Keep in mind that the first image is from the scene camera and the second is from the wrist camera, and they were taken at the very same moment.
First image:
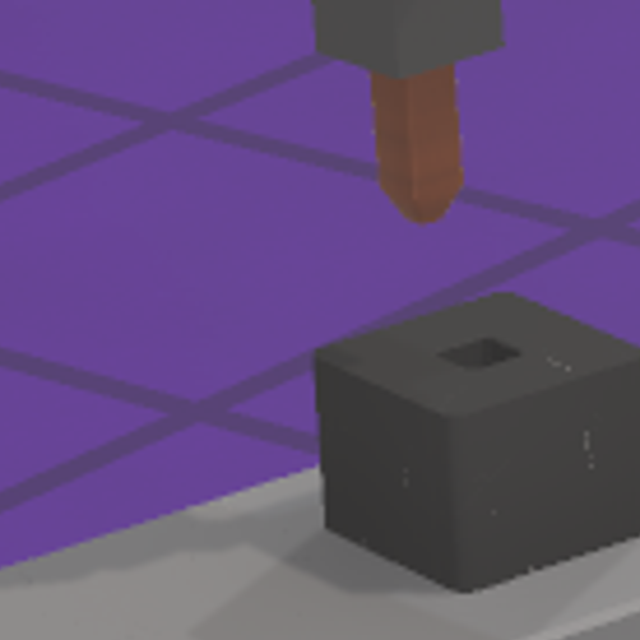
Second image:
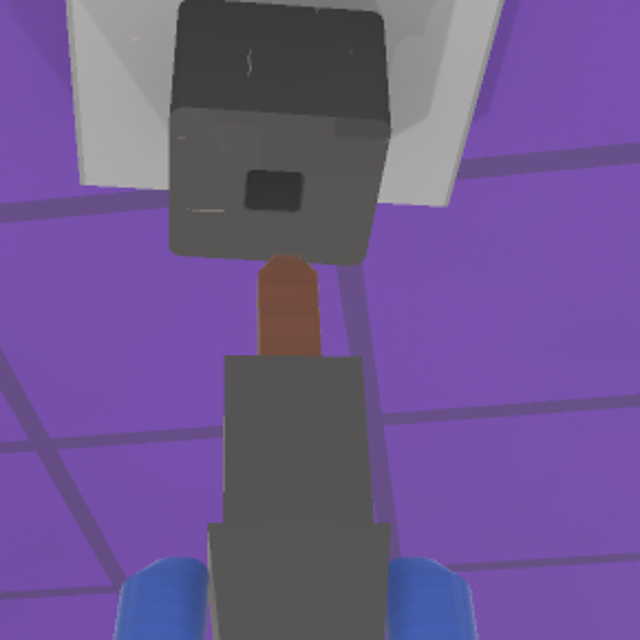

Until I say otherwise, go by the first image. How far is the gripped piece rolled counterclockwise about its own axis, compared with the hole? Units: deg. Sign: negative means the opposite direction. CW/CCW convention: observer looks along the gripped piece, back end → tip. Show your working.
Across its tip, its midline runs from x=413, y=222 to x=435, y=215
Matched to the hole, that would run from x=412, y=222 to x=435, y=215
So it's rolled about 2° counterclockwise
Answer: +2

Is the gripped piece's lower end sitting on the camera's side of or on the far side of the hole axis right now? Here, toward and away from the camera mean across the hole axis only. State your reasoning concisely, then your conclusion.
The first image: tip at x=424, y=219, hole at x=479, y=352
The second image: tip at x=285, y=262, hole at x=274, y=192
Let g be the gap along the axis, d the offset away from the first image's camera, and s the offset to the right in the first image
s ≈ -3.3 mm
In the first image it looks 9.7 mm out along the axis: 0.93 g + 0.36 d = 9.7
In the second image it looks 1.0 mm across the axis (right is positive): 0.78 d - 0.62 s = 1.0
Solving: g = 10.9 mm, d = -1.3 mm
Answer: camera's side

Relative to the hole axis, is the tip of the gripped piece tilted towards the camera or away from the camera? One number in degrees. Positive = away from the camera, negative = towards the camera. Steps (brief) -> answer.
Tip at x=424, y=219
10 mm back along its center line: x=413, y=84
If it were straight, that would be at x=415, y=85
The difference has a component of 1.0 px away from the camera
At about 4.69 px/mm, that's 1.0 / 4.69 = 0.2 mm
Its back end leans asin(0.2 / 10) = 1° that way, so its tip points towards the camera
Answer: -1

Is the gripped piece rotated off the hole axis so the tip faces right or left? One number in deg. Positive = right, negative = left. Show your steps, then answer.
Tip at x=424, y=219
10 mm back along its center line: x=413, y=84
If it were straight, that would be at x=415, y=85
The difference has a component of 2.1 px left
At about 14.18 px/mm, that's 2.1 / 14.18 = 0.1 mm
Its back end leans asin(0.1 / 10) = 1° that way, so its tip points right
Answer: +1
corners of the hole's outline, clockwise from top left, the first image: x=432, y=352, x=486, y=335, x=526, y=352, x=471, y=370
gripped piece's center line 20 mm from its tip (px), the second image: x=292, y=481
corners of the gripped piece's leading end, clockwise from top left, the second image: x=273, y=254, x=299, y=254, x=297, y=271, x=272, y=270
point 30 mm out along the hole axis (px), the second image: x=271, y=494
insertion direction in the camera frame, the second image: [0.00, -0.82, 0.57]
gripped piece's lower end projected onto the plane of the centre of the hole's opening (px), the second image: x=286, y=163
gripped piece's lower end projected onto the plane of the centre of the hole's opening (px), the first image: x=433, y=362

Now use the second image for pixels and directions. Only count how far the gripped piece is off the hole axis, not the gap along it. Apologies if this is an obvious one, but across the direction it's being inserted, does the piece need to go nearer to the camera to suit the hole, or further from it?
further

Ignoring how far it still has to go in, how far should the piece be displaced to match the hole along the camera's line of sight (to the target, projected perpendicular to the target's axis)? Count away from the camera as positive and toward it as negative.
+3.4 mm
